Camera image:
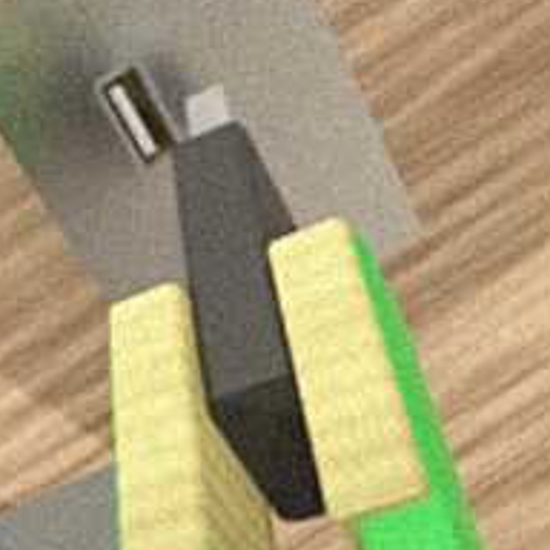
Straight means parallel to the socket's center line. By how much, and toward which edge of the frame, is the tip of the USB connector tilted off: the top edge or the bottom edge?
15° toward the top edge

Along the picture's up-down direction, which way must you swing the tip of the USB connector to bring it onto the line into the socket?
Downward

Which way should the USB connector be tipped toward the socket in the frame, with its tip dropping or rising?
dropping

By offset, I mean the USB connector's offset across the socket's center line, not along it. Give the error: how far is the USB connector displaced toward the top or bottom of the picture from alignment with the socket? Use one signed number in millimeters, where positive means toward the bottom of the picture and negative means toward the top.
-0.8 mm

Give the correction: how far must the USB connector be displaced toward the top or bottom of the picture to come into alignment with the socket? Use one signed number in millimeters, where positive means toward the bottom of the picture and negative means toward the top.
+0.8 mm

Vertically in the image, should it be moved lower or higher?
Lower

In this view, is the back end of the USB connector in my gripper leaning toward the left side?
Yes

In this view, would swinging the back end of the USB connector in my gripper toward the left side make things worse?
Yes

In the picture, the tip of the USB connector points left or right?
right

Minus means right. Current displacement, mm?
-7.2 mm

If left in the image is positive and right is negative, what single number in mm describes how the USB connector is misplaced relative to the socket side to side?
-7.2 mm
